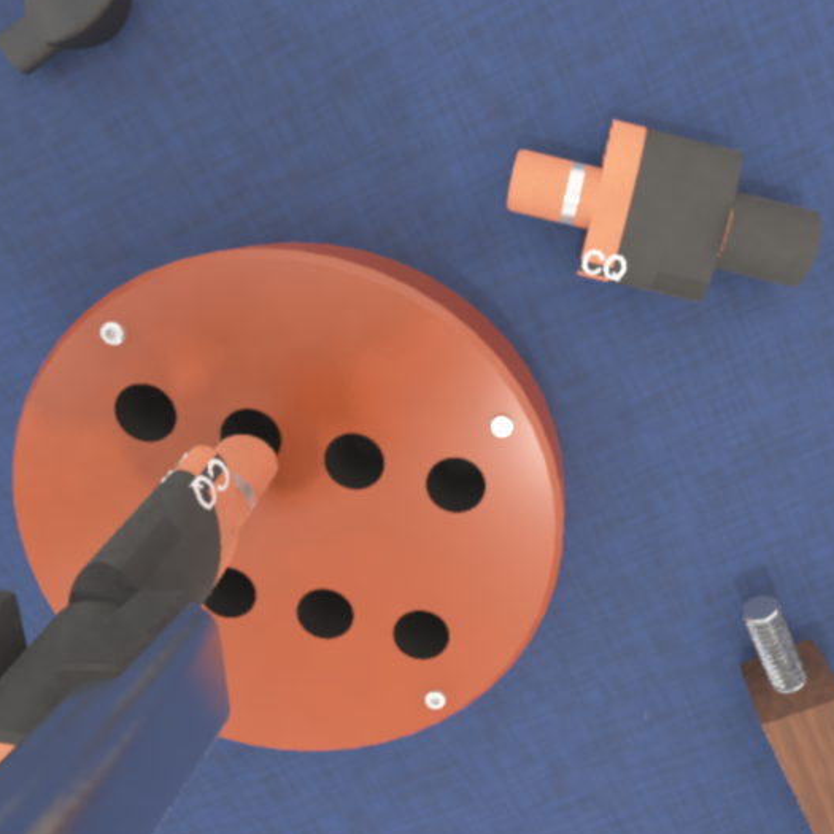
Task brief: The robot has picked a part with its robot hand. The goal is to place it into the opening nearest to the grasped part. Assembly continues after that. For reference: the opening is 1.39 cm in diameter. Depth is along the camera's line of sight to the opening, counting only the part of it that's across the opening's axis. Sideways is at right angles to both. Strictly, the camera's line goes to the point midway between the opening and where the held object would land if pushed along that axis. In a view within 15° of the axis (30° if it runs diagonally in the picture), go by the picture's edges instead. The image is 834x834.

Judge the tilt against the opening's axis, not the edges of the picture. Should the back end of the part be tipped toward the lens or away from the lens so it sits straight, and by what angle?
Toward the lens, 9°
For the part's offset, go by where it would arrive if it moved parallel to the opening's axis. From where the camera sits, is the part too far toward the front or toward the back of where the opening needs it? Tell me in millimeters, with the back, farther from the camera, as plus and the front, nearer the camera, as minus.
+3 mm
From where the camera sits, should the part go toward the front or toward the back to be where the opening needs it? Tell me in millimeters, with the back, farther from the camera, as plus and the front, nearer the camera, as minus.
-3 mm
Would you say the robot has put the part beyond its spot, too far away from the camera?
Yes
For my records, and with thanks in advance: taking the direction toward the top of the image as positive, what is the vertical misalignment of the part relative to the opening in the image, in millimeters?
-3 mm
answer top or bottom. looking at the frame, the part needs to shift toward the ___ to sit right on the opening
top
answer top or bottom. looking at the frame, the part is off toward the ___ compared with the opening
bottom
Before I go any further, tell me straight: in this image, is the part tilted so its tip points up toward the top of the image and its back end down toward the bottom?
Yes
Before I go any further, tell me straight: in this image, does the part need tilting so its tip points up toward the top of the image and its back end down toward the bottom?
No
